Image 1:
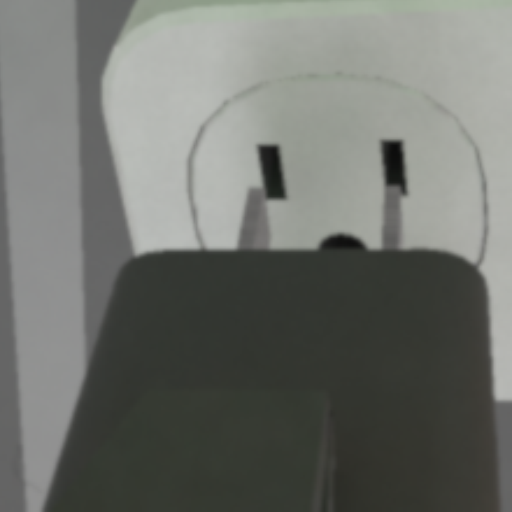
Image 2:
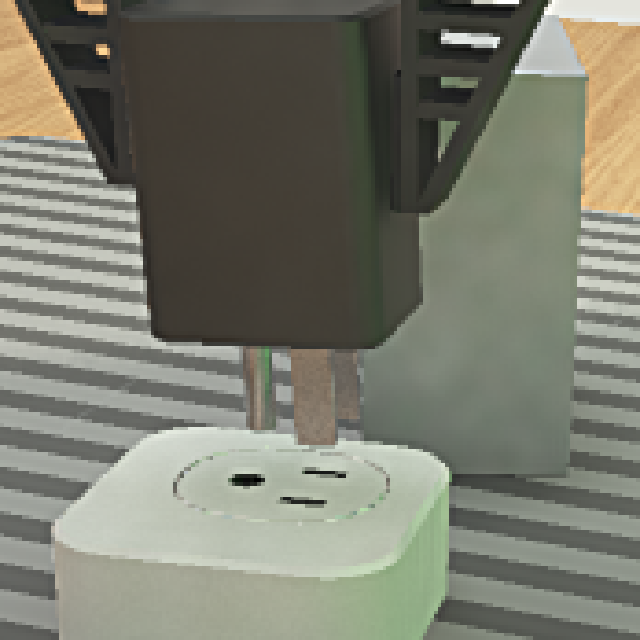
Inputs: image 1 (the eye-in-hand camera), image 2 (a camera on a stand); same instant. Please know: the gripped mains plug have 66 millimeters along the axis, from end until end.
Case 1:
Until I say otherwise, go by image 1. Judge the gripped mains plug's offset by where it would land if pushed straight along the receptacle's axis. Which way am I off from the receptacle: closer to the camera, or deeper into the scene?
Closer to the camera.

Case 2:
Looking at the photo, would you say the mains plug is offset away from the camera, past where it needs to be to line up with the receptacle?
No

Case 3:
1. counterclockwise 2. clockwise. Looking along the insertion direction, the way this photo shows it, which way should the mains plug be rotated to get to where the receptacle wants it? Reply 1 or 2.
1

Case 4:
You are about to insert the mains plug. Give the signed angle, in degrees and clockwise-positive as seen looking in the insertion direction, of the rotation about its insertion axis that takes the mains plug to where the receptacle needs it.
-2°

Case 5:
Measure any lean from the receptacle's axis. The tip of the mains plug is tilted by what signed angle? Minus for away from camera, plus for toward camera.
+4°

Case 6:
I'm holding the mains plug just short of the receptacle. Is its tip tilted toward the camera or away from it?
Toward the camera.
